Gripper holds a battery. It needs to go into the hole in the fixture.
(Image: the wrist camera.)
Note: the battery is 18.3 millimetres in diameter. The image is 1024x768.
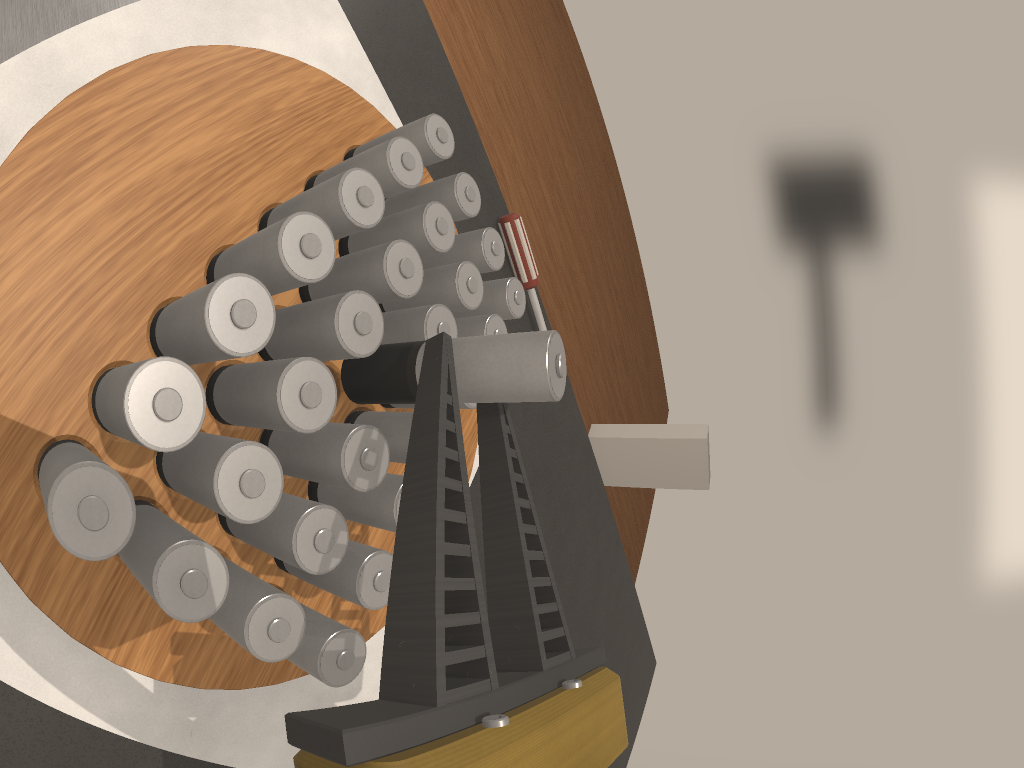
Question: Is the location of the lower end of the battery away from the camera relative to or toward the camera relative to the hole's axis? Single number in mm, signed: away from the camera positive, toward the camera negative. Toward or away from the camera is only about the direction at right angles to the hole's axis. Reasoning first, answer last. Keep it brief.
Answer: Tip at (359, 375), hole at (323, 389)
Gap along the axis ≈ 22.0 mm
Pushed straight in, it lands at (318, 377)
Its miss has a component of 4.6 px toward the camera
Scale that way ≈ 2.18 px/mm
Offset = 4.6 / 2.18 = 2.1 mm
Final answer: -2.1

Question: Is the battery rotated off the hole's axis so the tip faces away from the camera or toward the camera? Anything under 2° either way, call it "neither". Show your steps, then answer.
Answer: If it were straight, the battery would be seen about 42° from end-on
It's seen about 50° from end-on
Its rear end leans 50 - 42 = 8° away from the camera, so its tip points toward the camera
Final answer: Toward

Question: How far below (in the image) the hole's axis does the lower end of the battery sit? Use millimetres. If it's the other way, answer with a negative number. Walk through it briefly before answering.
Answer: Tip at (359, 375), hole at (323, 389)
Gap along the axis ≈ 22.0 mm
Pushed straight in, it lands at (318, 377)
Its miss has a component of 12.6 px up in the image
Scale that way ≈ 2.83 px/mm
Offset = 12.6 / 2.83 = 4.5 mm
Final answer: -4.5

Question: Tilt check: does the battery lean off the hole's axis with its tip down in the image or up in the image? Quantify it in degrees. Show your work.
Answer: Tip at (359, 375)
50 mm back along its center line: (504, 368)
If it were straight, that would be at (493, 369)
The difference has a component of 1.4 px up in the image
At about 3.84 px/mm, that's 1.4 / 3.84 = 0.4 mm
Its rear end leans asin(0.4 / 50) = 0° that way
Final answer: 0°

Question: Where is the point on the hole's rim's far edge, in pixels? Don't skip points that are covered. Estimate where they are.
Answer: (342, 389)

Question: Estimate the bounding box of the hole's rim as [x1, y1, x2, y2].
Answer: [302, 363, 342, 416]

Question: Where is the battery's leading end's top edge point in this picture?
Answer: (358, 347)

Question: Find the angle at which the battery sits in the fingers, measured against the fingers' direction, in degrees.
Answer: 76°

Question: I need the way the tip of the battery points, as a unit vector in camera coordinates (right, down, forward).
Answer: [-0.93, 0.04, 0.37]

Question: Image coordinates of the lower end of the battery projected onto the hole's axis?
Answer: (364, 389)
